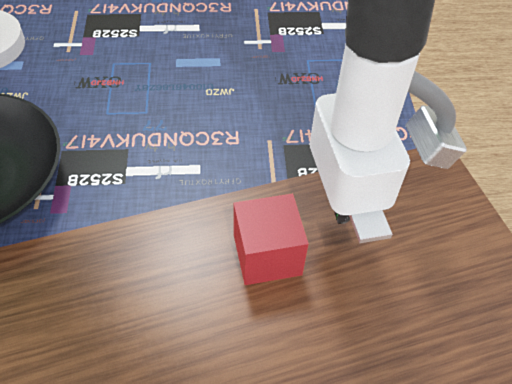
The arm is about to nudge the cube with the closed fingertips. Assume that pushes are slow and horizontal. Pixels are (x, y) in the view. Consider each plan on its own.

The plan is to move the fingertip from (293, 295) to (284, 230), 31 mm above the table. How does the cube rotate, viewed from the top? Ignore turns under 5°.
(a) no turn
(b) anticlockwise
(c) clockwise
b

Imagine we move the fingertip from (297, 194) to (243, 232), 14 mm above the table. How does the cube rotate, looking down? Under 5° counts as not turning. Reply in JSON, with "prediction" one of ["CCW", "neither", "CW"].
{"prediction": "CCW"}

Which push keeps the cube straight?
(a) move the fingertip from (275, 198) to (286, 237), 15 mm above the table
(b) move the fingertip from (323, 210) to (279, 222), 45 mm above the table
(b)

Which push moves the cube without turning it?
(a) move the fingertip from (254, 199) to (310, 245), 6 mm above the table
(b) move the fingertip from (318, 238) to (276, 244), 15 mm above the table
(b)
